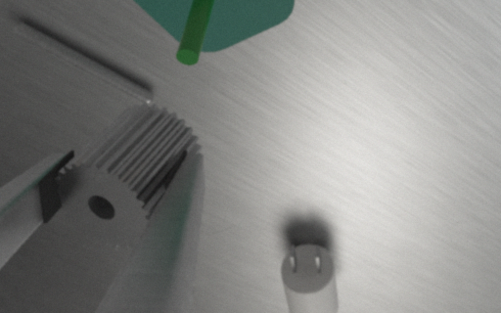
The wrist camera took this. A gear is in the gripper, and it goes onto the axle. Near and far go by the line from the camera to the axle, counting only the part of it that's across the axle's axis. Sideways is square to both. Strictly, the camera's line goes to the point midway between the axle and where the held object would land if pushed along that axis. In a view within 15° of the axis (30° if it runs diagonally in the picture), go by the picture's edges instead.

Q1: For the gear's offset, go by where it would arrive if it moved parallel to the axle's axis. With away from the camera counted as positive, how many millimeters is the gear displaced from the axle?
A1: 0.6 mm

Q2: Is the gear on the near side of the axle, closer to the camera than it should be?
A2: No

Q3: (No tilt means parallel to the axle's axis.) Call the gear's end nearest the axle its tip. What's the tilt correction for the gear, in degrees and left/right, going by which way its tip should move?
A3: 20° left

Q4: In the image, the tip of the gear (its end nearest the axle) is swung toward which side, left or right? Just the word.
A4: right

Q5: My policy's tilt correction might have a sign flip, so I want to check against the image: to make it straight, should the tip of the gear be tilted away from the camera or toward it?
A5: The tip should be tilted toward the camera.

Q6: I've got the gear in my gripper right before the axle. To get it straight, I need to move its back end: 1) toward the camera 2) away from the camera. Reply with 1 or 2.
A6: 2
